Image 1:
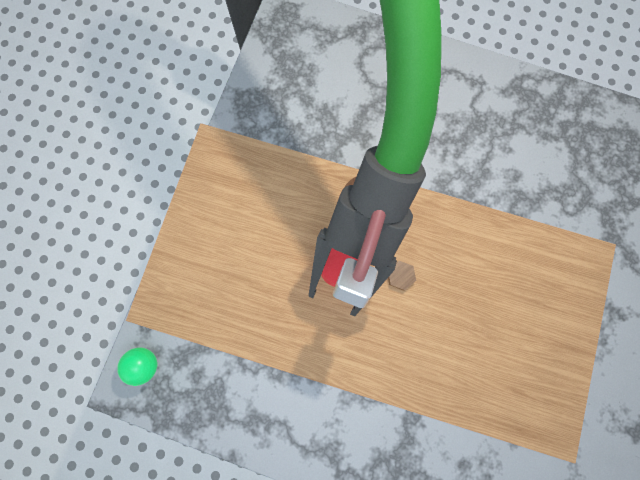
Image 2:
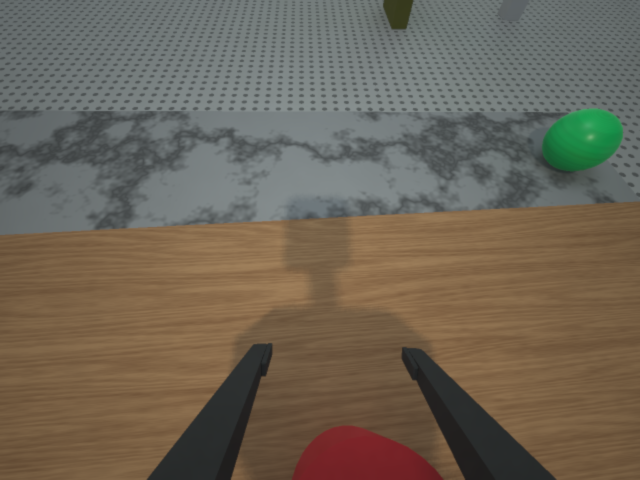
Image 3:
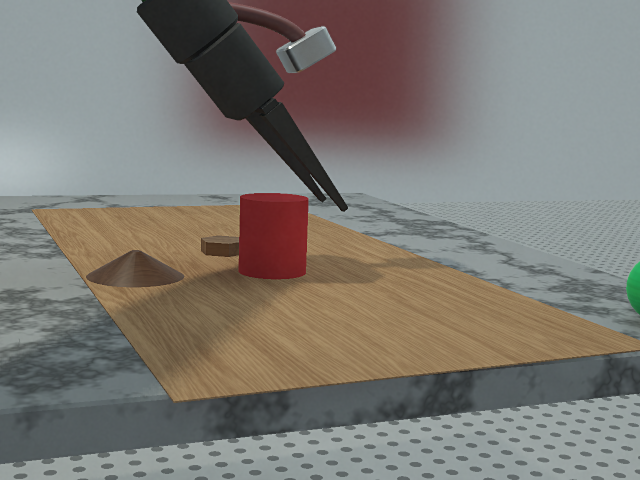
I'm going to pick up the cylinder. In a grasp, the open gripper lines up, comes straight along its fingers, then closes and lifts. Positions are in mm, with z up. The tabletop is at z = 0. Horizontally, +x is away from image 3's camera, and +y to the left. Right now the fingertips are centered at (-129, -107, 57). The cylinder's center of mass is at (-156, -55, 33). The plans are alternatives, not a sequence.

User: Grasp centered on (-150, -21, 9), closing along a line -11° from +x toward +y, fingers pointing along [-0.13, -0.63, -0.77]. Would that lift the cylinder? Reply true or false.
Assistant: false

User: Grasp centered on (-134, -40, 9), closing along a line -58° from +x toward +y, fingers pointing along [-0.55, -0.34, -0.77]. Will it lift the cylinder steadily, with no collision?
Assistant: No
